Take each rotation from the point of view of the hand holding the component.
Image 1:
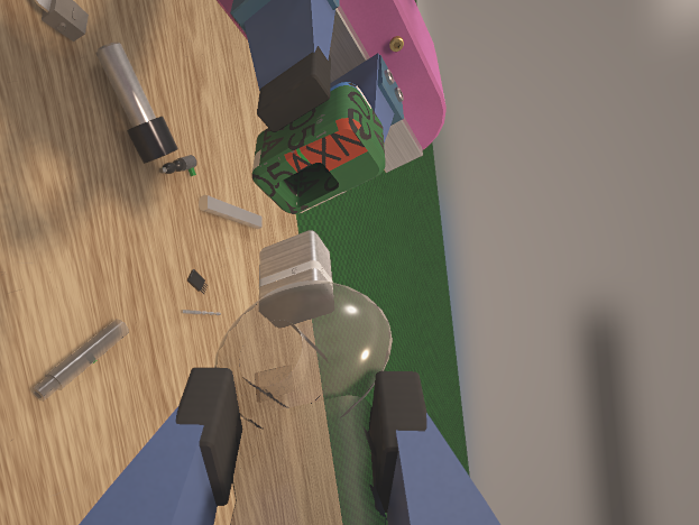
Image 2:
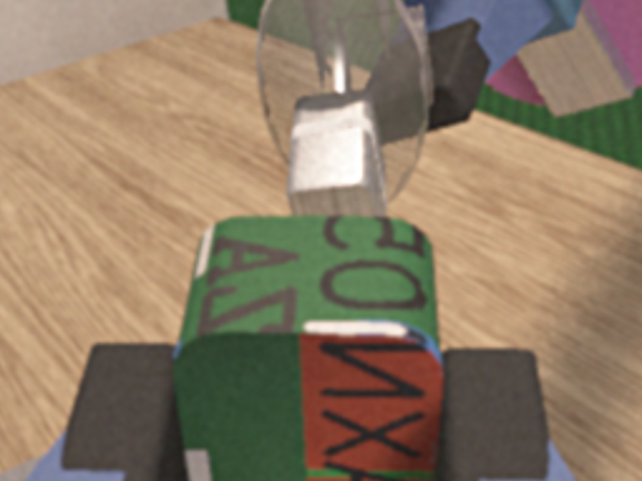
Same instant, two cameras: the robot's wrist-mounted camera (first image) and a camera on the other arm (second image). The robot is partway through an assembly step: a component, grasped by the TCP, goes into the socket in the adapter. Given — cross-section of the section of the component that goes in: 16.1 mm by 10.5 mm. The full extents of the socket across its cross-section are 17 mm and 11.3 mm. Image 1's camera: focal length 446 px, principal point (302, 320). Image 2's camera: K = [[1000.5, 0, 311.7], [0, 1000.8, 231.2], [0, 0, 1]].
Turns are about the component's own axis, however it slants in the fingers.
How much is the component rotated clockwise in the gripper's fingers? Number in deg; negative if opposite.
-24

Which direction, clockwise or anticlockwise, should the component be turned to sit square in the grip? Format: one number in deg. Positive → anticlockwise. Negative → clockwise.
-24
